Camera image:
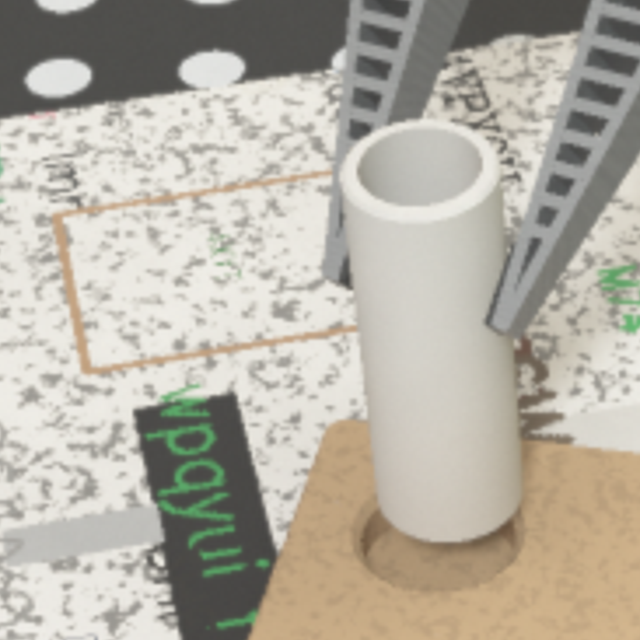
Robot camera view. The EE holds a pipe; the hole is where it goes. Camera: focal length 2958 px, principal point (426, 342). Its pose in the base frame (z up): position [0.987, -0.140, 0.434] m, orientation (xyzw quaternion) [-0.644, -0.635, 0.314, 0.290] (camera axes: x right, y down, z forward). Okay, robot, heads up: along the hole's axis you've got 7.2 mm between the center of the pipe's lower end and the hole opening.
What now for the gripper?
Tilt the pipe's back end 2 degrees right and 3 degrees to the far side, pivoting on its bottom. Move the pipe 2.8 mm left and 4.9 mm to the near side. Then slide it straight in.
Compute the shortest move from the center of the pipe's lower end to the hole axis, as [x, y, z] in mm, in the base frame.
[4.9, -2.7, 0.0]
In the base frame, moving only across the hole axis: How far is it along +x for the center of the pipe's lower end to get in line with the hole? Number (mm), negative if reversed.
4.9
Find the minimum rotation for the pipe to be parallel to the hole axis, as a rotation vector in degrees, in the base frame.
[-2, -3, 0]
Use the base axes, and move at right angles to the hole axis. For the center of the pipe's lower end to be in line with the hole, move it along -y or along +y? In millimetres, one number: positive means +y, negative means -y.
-2.7
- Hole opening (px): (438, 531)
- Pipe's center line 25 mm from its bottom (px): (441, 400)
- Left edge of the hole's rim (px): (360, 535)
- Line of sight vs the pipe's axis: 45 degrees
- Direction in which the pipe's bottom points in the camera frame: [0.07, 0.74, 0.67]
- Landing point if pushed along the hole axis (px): (451, 514)
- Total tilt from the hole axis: 3 degrees
